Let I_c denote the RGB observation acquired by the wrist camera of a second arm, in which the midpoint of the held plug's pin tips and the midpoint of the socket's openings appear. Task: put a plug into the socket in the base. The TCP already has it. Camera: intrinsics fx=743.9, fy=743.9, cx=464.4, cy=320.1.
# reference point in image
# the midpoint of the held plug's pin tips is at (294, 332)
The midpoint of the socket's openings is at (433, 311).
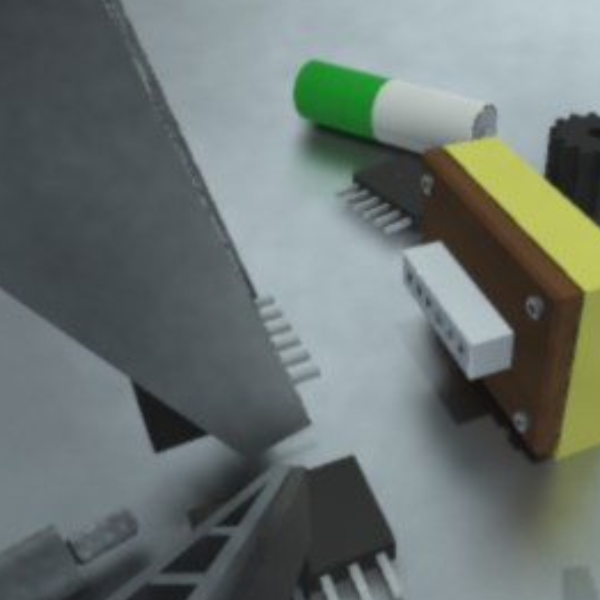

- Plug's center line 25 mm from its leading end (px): (160, 375)
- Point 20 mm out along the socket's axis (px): (341, 336)
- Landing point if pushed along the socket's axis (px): (432, 296)
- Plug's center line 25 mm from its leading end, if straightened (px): (157, 368)
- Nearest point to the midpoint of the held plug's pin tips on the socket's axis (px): (297, 348)
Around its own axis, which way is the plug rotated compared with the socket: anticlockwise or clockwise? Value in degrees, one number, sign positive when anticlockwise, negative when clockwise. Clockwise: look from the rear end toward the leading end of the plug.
3
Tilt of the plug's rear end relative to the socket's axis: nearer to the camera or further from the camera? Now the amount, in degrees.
Nearer, 3°
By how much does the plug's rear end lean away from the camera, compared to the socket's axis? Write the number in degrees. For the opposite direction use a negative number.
-3
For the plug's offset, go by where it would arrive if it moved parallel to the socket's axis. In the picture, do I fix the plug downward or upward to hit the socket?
Fix it downward in the picture.
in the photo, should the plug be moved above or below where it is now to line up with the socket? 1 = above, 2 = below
2
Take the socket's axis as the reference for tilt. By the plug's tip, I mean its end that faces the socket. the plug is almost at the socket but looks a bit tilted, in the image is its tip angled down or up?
its tip is angled up.
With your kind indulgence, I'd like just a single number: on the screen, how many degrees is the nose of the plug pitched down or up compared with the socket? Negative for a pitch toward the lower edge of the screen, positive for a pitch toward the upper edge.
+3°
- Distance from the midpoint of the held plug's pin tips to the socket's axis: 3.6 mm
